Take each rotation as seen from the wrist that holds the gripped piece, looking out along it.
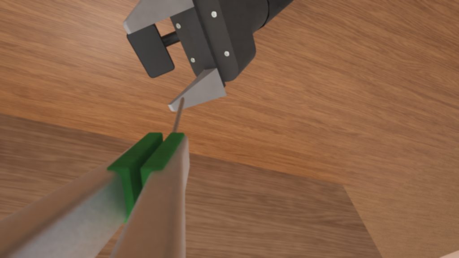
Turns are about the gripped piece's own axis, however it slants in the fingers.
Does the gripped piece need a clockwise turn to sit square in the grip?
no

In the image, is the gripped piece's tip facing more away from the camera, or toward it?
away
